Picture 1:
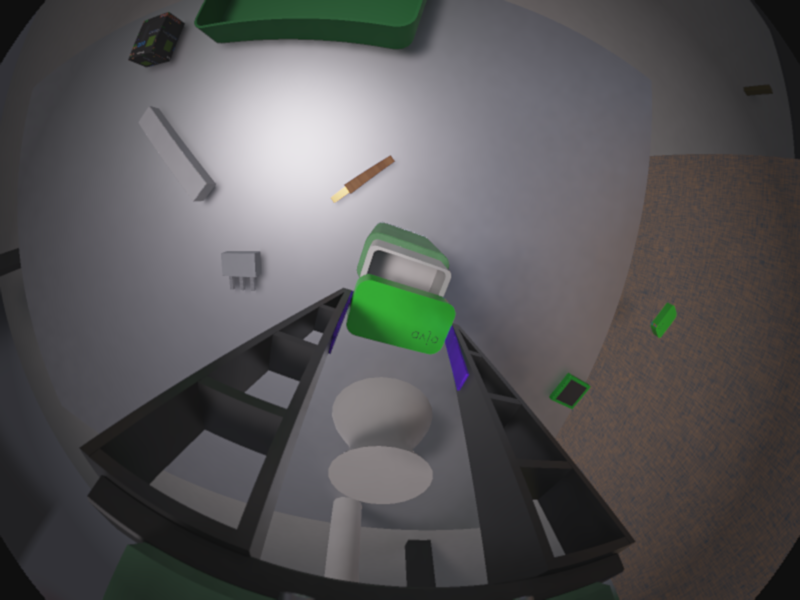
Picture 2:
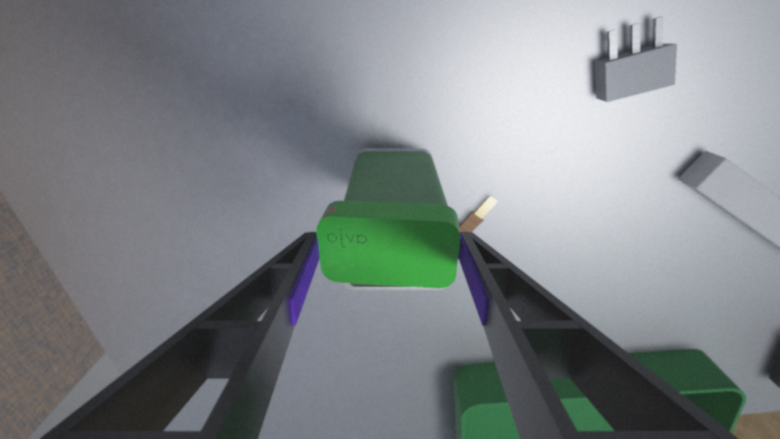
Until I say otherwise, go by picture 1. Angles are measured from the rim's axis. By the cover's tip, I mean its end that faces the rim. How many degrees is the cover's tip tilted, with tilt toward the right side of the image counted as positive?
-6°
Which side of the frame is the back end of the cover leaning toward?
Right
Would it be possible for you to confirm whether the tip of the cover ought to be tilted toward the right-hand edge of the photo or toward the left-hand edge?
It ought to be tilted toward the right-hand edge.
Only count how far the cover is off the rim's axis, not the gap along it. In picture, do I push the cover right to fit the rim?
Yes
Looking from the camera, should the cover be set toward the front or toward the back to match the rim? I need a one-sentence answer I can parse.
It should be set toward the front.
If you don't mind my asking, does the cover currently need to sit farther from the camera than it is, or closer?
closer
